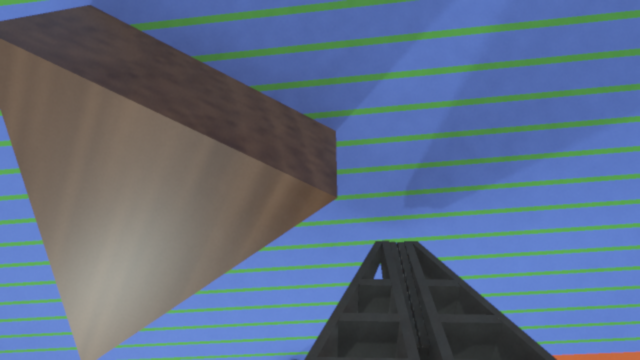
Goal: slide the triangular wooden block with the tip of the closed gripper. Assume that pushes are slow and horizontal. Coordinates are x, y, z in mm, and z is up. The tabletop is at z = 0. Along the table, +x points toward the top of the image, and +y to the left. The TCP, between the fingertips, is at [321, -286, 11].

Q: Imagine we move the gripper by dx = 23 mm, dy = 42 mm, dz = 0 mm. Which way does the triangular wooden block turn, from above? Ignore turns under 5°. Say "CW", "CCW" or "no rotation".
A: CCW

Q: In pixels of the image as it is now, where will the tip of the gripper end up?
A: [233, 176]

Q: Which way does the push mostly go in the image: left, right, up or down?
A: left
